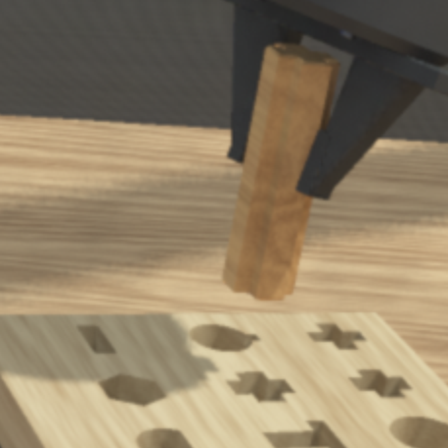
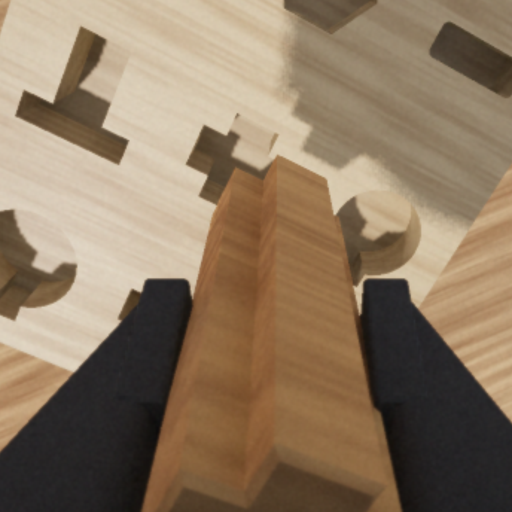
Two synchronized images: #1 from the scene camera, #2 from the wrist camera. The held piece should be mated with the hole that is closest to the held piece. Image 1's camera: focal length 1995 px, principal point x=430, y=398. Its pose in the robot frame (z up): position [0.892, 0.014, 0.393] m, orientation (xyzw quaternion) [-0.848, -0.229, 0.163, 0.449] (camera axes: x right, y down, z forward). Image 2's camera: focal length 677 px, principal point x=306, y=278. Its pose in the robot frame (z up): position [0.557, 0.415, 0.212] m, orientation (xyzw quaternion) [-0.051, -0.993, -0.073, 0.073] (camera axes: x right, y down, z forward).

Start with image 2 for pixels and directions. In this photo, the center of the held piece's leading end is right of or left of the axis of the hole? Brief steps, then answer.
Leading end at x=275, y=213, hole at x=237, y=166
Gap along the axis ≈ 29.3 mm
Pushed straight in, it lands at x=279, y=170
Its miss has a component of 41.9 px right
Scale that way ≈ 4.66 px/mm
Offset = 41.9 / 4.66 = 9.0 mm
Answer: Right
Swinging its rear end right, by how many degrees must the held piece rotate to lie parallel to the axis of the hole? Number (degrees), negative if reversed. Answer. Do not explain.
-2
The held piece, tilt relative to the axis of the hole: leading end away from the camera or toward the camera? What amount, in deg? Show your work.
If it were straight, the held piece would be seen about 19° from end-on
It's seen about 22° from end-on
Its rear end leans 22 - 19 = 3° away from the camera, so its leading end points toward the camera
Answer: 3 degrees toward
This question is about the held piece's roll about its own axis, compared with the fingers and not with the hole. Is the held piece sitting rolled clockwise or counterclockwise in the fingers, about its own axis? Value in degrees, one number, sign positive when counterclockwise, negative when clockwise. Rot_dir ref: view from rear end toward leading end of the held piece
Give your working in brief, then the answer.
Across its leading end, its midline runs from x=228, y=191 to x=322, y=235
Square in the fingers, that would run from x=223, y=214 to x=328, y=213
So it's rolled about 28° clockwise
Answer: -28
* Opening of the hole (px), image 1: x=260, y=386
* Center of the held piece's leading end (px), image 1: x=256, y=288
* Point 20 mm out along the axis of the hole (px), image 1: x=271, y=328
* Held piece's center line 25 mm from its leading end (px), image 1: x=272, y=211
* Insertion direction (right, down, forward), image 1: [-0.21, 0.89, 0.41]
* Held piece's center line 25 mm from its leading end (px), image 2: x=275, y=277
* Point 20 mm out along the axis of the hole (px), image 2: x=229, y=193
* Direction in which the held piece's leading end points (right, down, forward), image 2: [-0.04, -0.45, 0.89]
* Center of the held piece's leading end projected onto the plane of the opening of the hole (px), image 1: x=241, y=374
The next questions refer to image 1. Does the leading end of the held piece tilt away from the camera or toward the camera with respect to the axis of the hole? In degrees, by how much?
3 degrees toward
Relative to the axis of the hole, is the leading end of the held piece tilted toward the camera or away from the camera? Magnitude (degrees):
3 degrees toward
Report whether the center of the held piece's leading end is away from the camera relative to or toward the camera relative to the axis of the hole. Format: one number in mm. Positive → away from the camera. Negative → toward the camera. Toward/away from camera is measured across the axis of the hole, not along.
6.1
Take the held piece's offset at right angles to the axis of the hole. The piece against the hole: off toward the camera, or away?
away
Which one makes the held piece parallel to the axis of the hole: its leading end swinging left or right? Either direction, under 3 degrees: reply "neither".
neither
